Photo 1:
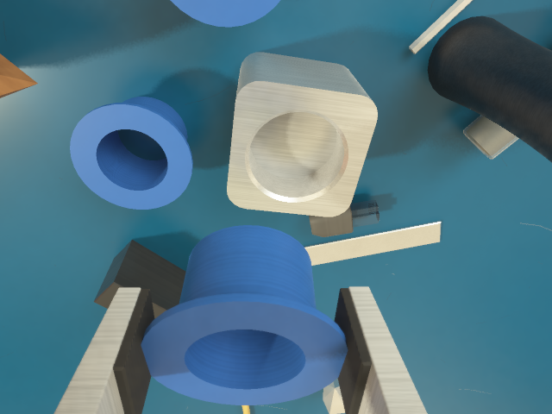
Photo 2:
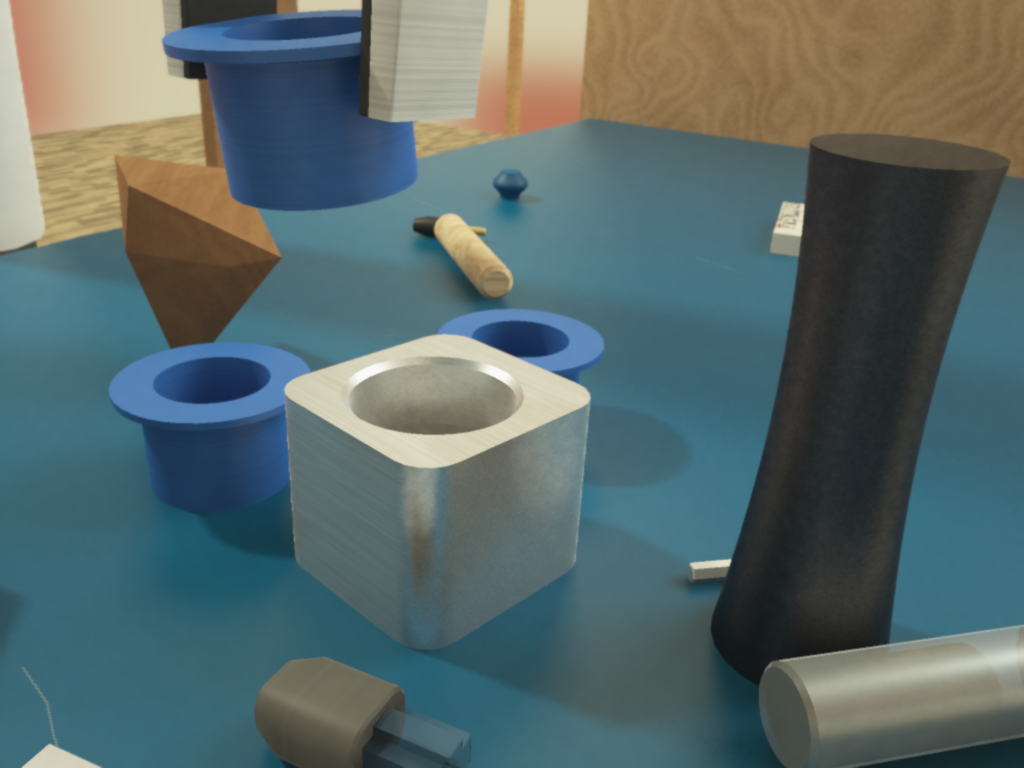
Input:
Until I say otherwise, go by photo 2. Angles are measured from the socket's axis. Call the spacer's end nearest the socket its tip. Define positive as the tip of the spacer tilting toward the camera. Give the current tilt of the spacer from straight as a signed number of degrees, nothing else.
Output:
-3
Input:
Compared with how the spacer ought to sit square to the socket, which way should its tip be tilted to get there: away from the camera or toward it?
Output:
Toward it
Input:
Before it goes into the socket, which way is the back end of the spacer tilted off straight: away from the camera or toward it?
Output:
The back end is tilted 3° toward the camera.
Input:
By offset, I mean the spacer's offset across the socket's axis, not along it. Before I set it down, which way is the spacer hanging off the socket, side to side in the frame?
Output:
Left
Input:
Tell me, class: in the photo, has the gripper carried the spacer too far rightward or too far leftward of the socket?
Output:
It has carried it too far leftward.
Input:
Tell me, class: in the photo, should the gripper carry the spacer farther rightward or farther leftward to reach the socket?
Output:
It should carry it farther rightward.
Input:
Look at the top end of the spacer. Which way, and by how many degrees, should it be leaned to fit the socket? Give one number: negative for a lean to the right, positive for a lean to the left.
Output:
-6°
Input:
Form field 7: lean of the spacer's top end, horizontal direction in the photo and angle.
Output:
Left, 6°
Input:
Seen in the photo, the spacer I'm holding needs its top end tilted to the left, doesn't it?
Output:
No
